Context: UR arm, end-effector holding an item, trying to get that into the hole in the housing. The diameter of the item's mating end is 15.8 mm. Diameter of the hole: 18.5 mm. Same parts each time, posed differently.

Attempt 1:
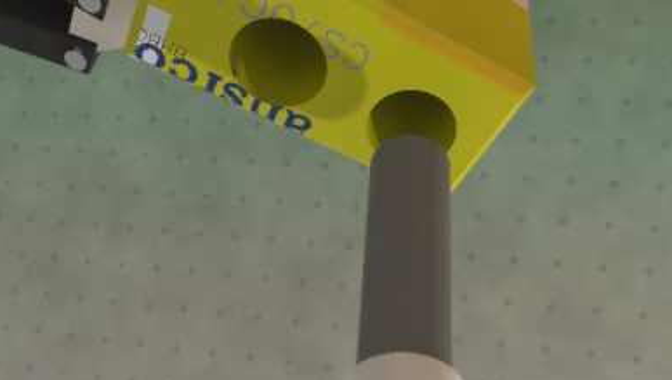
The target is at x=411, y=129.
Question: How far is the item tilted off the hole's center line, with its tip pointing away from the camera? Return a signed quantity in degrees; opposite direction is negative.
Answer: 0
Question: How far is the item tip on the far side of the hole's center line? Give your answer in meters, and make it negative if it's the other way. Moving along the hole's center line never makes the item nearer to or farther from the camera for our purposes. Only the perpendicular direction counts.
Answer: 0.000
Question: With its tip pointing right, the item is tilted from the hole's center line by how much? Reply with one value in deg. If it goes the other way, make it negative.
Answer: 0
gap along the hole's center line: 0.012 m

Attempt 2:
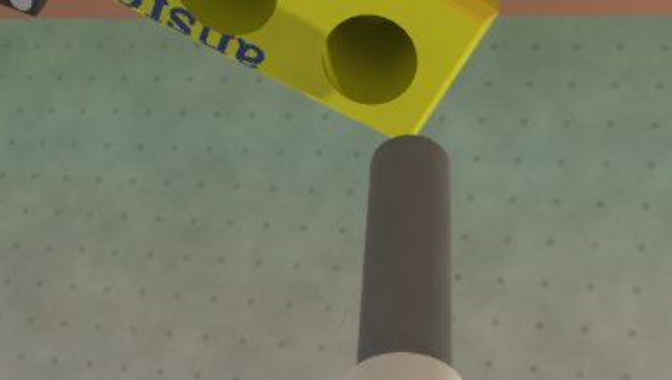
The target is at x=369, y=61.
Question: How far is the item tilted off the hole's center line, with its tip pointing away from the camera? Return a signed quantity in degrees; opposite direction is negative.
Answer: -3
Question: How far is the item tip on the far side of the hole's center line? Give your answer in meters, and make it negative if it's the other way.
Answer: 0.013
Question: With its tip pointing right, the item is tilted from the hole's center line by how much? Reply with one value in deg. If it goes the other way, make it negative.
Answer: 0
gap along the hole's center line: 0.015 m

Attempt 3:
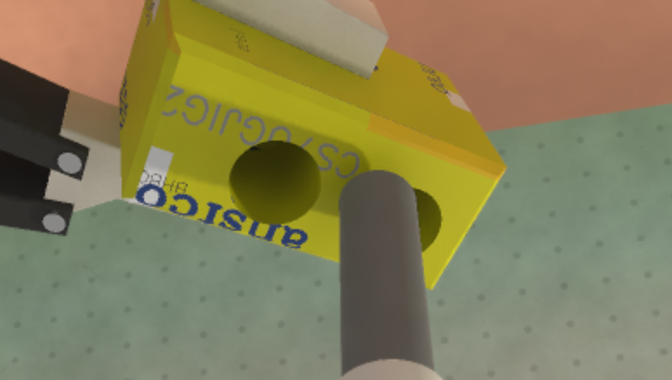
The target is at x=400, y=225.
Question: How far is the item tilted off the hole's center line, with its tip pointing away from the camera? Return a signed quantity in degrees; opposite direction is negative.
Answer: -1
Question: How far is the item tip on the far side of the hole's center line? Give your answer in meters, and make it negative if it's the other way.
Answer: -0.010
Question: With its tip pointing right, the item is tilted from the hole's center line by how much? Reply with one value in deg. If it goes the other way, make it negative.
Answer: 12
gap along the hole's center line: 0.004 m

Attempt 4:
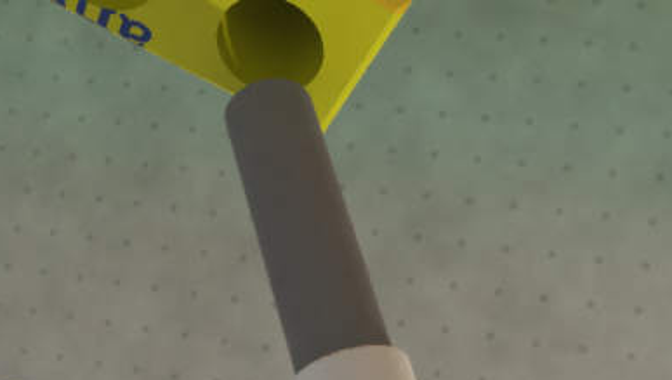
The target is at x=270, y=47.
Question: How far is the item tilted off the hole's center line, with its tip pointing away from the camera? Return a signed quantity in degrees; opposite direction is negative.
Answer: -6
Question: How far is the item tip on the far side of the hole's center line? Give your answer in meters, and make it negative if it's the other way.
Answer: 0.007
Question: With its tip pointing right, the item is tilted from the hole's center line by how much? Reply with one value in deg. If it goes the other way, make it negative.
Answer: -21
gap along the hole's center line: 0.008 m

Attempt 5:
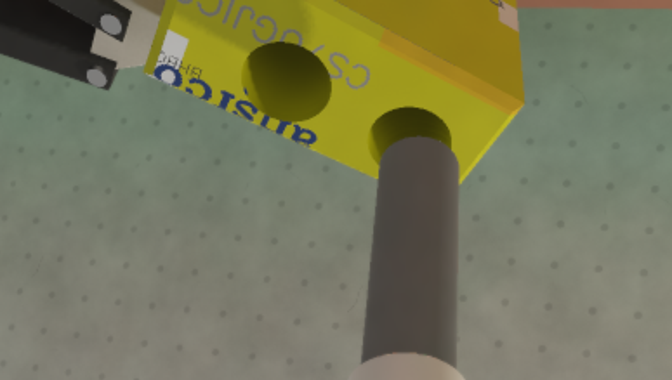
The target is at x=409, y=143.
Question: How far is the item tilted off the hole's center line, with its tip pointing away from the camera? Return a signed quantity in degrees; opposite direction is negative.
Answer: 0
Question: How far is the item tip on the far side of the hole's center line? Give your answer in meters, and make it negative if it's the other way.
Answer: -0.010
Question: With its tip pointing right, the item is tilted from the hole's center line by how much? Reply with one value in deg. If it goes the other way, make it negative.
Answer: 1
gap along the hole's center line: 0.020 m

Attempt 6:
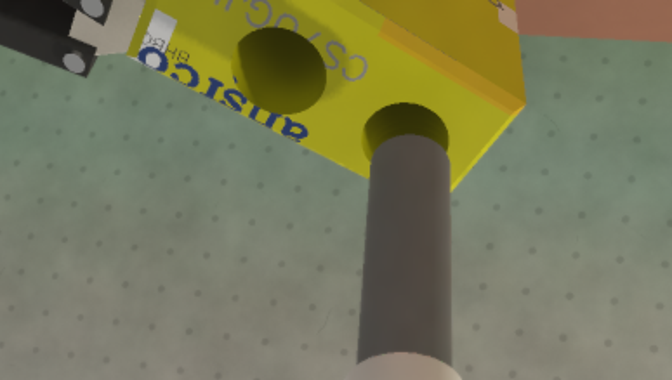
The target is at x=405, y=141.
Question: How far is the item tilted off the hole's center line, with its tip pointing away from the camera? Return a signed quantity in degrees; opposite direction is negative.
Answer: -2
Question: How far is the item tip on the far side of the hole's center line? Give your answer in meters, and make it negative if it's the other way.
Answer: -0.004
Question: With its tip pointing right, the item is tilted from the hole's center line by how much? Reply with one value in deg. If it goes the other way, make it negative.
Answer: 1
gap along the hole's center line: 0.014 m
